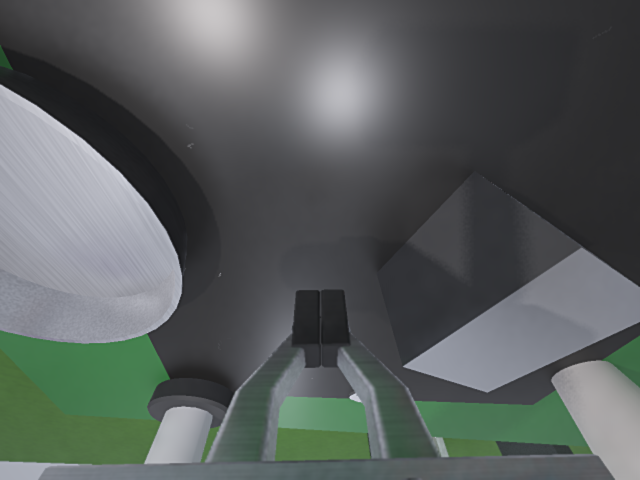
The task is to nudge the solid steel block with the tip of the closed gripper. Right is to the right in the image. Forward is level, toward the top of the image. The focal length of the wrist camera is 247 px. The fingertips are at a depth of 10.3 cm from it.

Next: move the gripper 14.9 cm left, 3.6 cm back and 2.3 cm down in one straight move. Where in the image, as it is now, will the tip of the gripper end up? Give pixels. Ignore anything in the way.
(58, 314)

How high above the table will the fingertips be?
3.6 cm

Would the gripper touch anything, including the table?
No
